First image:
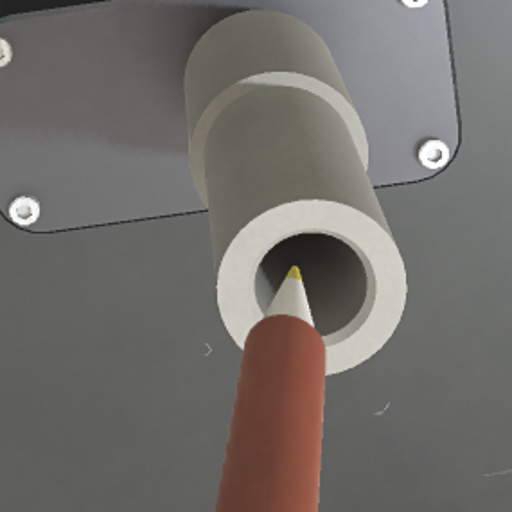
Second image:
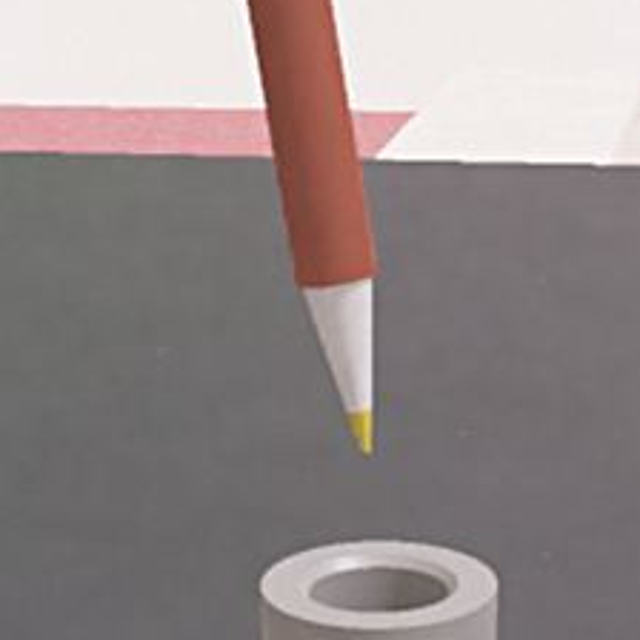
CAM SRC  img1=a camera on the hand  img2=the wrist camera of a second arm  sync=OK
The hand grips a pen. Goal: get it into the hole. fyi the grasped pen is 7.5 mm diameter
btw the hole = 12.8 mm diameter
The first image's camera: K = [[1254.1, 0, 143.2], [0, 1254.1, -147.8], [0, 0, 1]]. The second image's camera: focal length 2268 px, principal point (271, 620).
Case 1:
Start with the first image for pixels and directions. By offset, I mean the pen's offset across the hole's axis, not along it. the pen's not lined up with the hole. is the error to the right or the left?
to the left

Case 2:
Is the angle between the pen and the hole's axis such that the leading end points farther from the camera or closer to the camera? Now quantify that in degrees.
3° farther

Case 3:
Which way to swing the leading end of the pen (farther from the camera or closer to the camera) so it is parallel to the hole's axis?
closer

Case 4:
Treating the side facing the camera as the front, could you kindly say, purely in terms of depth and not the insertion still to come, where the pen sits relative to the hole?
In front of it

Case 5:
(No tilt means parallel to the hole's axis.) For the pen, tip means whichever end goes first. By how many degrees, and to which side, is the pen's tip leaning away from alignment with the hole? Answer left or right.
9 degrees, right

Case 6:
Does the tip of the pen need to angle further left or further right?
Further left
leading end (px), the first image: (294, 269)
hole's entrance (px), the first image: (311, 289)
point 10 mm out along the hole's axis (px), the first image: (323, 337)
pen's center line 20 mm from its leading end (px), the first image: (282, 375)
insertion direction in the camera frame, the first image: [0.01, -0.16, 0.99]
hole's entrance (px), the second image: (378, 583)
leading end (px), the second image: (366, 451)
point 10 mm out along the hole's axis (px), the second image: (378, 478)
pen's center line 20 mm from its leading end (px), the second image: (329, 237)
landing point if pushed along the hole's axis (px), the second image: (367, 551)
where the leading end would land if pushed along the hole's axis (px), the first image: (284, 226)
